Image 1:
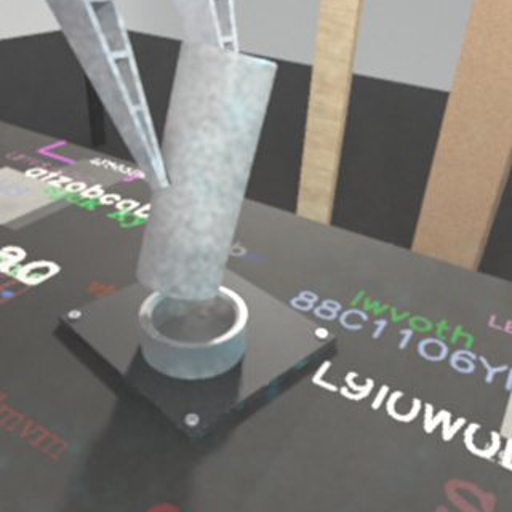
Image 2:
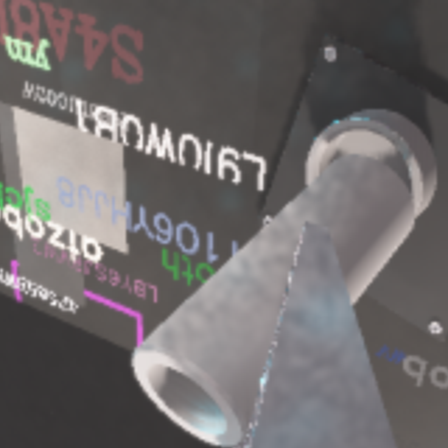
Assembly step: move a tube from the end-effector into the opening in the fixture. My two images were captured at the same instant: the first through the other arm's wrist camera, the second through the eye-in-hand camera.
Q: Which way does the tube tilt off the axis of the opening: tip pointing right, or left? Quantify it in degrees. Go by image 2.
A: Right, 6°
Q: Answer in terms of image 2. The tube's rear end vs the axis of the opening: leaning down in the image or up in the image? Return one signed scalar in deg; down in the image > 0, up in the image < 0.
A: +15
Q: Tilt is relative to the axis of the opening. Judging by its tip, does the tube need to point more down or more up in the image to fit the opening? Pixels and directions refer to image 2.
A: down
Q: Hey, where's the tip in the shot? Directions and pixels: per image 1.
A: (178, 280)
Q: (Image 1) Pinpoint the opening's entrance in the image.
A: (193, 311)
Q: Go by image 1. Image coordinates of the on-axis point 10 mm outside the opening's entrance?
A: (193, 293)
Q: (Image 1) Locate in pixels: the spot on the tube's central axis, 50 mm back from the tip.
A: (203, 171)
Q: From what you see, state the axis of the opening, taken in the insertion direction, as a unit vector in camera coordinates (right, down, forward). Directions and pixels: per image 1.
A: [-0.06, 0.84, 0.54]
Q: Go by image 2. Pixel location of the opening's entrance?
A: (361, 182)
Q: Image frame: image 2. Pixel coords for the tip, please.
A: (368, 200)
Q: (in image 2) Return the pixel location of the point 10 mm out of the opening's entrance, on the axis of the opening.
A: (350, 190)
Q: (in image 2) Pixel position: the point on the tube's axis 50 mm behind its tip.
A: (289, 287)
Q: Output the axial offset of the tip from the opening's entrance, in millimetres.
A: 13 mm
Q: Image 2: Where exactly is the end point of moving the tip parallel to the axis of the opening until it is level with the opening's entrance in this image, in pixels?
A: (382, 190)
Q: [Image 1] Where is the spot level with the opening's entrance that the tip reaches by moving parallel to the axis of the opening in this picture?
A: (178, 304)
